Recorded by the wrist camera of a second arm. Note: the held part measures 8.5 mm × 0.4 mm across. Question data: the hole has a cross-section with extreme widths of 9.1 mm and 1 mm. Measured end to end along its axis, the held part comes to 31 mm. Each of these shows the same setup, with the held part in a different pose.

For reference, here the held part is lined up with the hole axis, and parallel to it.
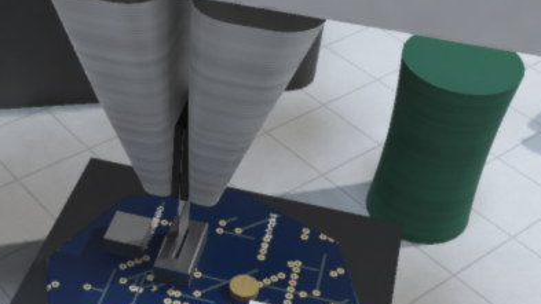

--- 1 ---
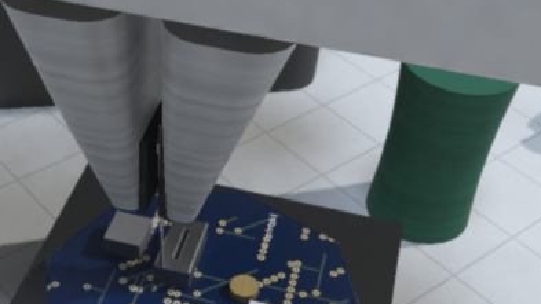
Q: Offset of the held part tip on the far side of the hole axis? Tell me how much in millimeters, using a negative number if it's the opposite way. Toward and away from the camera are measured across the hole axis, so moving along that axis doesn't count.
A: -4

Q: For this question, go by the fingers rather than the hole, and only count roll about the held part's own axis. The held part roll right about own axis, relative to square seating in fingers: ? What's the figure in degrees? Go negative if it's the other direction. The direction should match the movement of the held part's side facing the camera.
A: 15

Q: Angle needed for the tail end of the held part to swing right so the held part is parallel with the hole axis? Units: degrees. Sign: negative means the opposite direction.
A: 3

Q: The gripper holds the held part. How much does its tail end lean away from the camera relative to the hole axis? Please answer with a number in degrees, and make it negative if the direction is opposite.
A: 2

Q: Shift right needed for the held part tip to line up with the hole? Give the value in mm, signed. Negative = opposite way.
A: 4
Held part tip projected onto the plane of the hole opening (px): (162, 255)

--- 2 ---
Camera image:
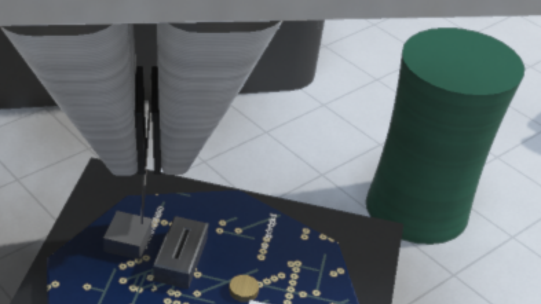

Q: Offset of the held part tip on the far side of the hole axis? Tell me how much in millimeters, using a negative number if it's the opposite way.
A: 8

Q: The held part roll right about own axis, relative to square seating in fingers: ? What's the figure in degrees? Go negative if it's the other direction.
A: 1

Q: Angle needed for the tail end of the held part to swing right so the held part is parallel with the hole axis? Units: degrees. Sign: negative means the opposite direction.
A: -2

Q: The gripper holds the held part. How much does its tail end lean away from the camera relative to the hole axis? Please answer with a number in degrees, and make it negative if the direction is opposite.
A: 7

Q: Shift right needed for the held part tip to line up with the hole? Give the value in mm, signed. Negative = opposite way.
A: 9
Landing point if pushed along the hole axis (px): (141, 216)

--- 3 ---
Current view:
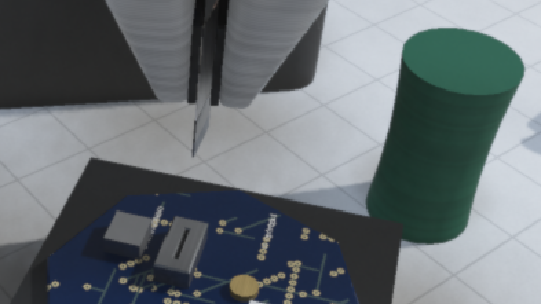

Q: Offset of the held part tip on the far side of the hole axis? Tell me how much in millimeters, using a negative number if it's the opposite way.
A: 0

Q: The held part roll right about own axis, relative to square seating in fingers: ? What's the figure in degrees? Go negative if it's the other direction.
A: -15

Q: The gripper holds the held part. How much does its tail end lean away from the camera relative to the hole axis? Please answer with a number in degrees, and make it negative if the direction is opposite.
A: -9

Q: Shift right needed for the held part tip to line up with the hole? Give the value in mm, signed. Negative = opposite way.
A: -2
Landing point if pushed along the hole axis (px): (192, 243)

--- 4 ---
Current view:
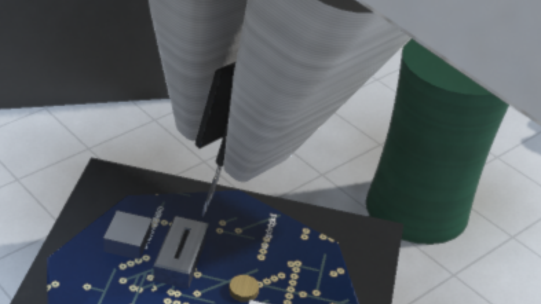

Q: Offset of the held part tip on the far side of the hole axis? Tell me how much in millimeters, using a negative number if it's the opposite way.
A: -1

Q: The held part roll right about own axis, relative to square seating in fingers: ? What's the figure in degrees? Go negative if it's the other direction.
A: 29

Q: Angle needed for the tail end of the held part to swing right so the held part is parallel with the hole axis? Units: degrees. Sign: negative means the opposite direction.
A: -9

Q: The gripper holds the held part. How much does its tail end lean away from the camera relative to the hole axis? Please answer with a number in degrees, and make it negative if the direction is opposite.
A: -2

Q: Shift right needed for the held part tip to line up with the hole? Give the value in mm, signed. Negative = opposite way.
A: -5
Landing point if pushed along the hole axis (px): (204, 248)
